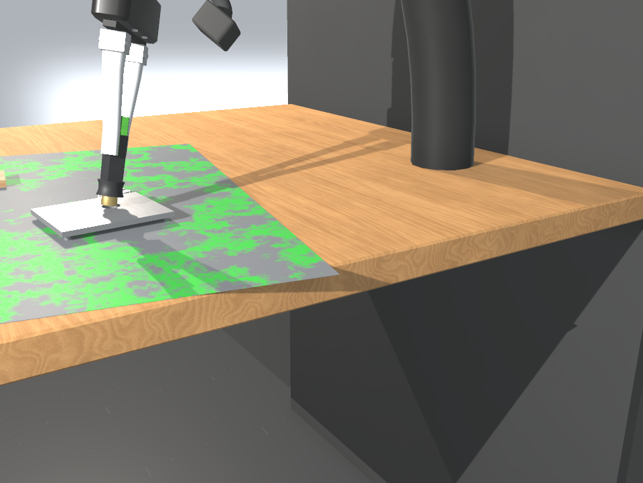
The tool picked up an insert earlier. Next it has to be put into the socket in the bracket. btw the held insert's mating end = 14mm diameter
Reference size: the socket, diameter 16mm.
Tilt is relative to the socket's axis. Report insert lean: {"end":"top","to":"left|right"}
{"end":"top","to":"right"}
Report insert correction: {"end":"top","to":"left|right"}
{"end":"top","to":"left"}
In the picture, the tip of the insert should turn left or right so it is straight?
right
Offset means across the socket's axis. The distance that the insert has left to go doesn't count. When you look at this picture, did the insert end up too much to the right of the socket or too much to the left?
left
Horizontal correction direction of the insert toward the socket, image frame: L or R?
R
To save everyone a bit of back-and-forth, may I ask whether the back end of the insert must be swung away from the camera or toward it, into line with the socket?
Toward
